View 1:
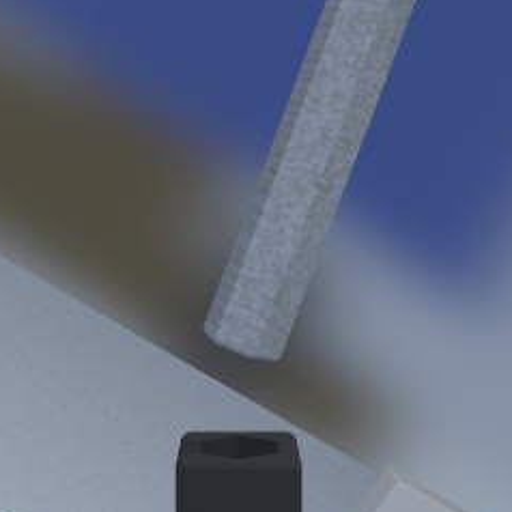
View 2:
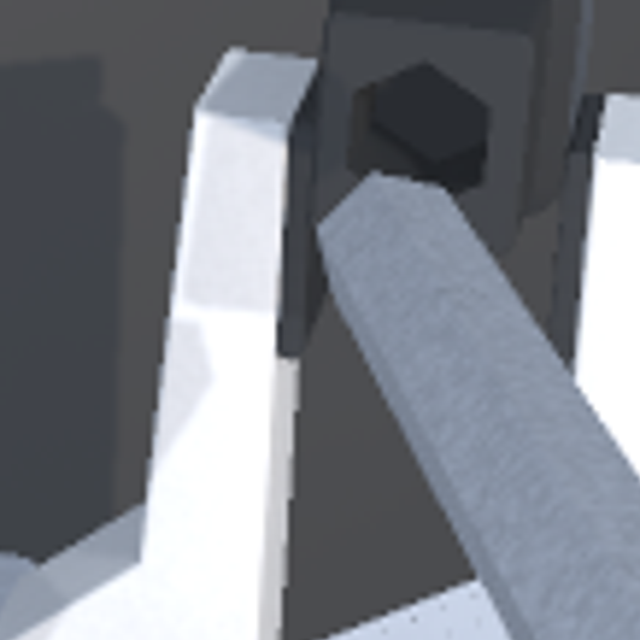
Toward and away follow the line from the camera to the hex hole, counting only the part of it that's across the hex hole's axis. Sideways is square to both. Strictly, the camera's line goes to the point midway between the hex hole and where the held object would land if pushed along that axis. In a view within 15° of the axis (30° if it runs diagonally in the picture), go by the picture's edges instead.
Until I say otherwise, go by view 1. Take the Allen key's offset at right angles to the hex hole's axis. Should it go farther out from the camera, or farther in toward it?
Farther out from the camera, 2.3 mm.

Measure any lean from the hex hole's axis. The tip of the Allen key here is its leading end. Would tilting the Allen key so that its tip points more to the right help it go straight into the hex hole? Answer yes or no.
yes

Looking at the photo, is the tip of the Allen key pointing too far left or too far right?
It's pointing too far left.

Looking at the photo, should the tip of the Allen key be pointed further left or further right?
It should be pointed further right.
